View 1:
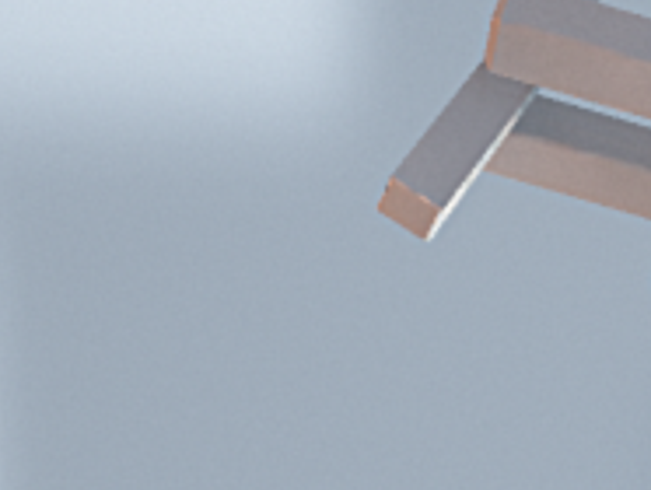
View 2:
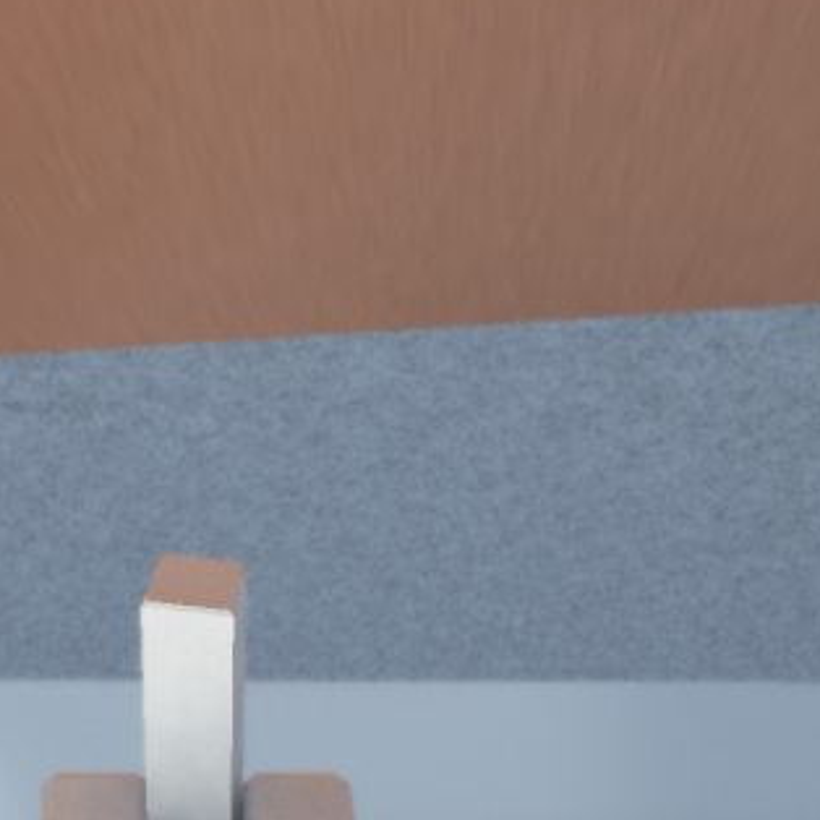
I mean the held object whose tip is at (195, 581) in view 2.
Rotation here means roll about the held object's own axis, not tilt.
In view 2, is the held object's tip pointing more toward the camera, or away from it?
Toward
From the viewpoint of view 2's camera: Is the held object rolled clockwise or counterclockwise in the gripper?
Clockwise
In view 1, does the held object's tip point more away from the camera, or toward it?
Toward
